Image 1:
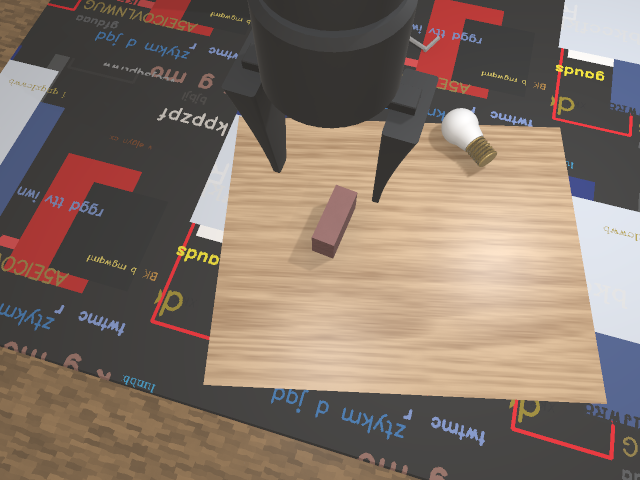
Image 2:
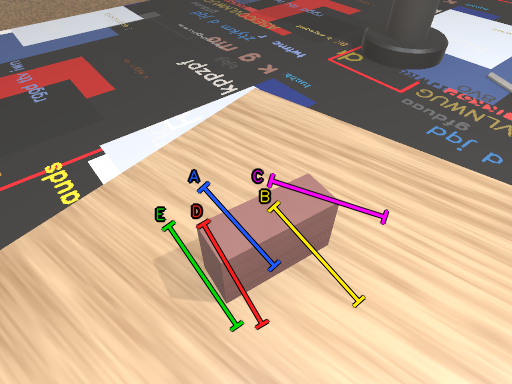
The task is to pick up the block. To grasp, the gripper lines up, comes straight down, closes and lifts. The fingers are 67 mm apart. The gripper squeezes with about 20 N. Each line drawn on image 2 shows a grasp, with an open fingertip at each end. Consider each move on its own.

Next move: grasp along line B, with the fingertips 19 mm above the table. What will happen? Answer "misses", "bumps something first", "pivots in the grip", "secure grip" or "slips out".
secure grip

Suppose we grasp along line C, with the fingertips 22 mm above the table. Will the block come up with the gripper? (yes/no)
no
